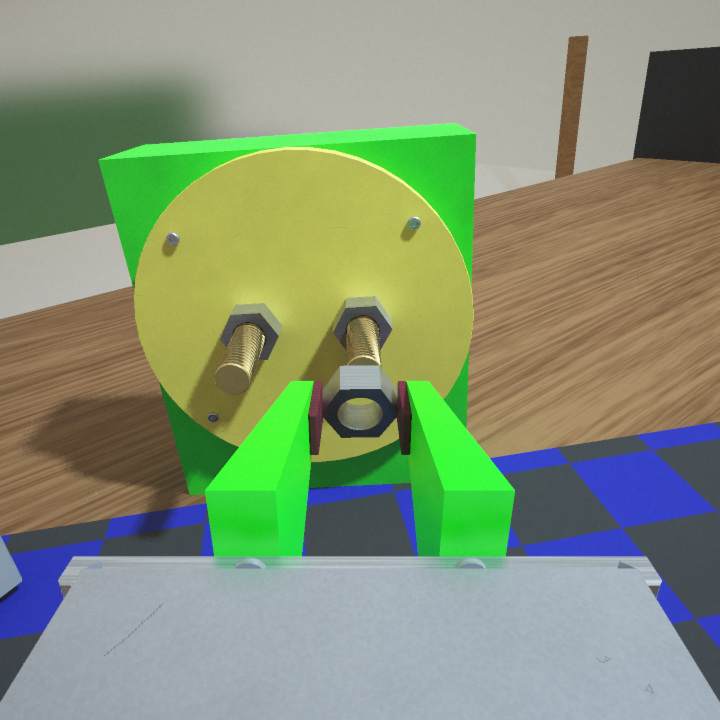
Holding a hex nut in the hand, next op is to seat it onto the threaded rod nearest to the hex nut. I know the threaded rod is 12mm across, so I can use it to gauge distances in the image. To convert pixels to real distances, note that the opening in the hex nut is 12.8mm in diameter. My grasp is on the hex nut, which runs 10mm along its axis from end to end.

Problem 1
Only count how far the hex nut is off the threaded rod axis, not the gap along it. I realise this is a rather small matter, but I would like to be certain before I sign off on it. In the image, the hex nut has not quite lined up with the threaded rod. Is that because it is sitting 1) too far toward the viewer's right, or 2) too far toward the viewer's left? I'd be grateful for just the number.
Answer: 2
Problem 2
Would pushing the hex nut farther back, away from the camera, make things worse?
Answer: No
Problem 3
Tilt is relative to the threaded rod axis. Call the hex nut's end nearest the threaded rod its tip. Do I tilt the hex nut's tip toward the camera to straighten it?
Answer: No.
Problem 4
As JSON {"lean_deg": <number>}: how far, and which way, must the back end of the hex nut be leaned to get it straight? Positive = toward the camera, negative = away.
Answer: {"lean_deg": 12}
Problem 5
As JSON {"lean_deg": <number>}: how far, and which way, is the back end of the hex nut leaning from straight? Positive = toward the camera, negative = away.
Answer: {"lean_deg": -12}
